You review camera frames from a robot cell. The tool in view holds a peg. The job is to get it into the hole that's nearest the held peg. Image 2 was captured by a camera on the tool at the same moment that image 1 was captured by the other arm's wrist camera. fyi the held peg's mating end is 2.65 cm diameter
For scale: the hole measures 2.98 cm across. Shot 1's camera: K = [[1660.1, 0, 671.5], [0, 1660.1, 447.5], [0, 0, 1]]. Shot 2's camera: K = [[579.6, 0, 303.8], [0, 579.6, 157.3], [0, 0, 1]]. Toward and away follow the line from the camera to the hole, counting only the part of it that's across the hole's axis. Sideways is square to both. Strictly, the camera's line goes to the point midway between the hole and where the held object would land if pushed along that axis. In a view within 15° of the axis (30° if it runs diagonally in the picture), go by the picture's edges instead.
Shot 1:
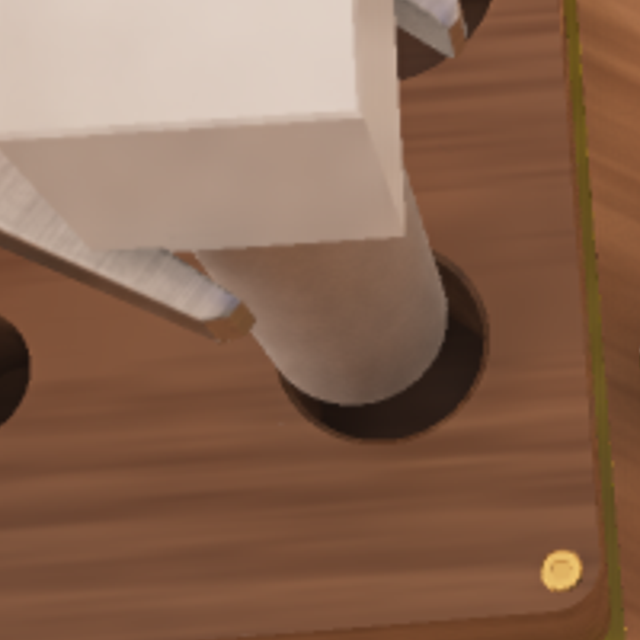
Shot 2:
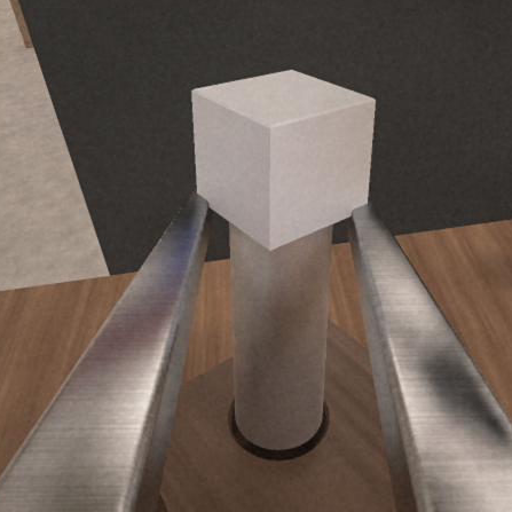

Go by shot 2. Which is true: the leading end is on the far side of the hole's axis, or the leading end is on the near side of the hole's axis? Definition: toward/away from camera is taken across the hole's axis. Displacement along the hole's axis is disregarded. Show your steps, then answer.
Shot 2: leading end at (279, 412), hole at (278, 415)
Shot 1: leading end at (354, 315), hole at (382, 340)
Let g be the gap along the axis, d the offset away from shot 2's camera, and s the offset to the right in shot 2
s ≈ 0.0 mm
In shot 2 it looks 0.8 mm out along the axis: 0.65 g + 0.76 d = 0.8
In shot 1 it looks 5.0 mm out along the axis: 0.34 g - 0.84 d - 0.43 s = 5.0
Solving: g = 5.6 mm, d = -3.7 mm
So: near side
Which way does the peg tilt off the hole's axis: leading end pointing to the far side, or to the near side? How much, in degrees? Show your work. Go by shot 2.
If it were straight, the peg would be seen about 40° from end-on
It's seen about 42° from end-on
Its rear end leans 42 - 40 = 2° to the far side, so its leading end points to the near side
So: near side, 2 degrees
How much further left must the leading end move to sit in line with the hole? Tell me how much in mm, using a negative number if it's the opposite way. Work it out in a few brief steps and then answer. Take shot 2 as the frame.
Leading end at (279, 412), hole at (278, 415)
Gap along the axis ≈ 5.6 mm
Pushed straight in, it lands at (278, 425)
Its miss has a component of 0.1 px right
Scale that way ≈ 3.23 px/mm
Offset = 0.1 / 3.23 = 0.0 mm
So: 0.0
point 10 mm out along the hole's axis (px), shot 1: (370, 319)
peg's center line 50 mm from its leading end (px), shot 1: (288, 184)
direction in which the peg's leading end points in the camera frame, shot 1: [-0.03, 0.22, 0.97]
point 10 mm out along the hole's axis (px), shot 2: (279, 391)
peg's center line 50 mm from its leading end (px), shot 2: (280, 274)
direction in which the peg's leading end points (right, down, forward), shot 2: [-0.03, 0.91, 0.41]
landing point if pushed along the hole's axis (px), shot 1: (361, 327)
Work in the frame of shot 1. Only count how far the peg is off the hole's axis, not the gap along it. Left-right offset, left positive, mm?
1.7 mm
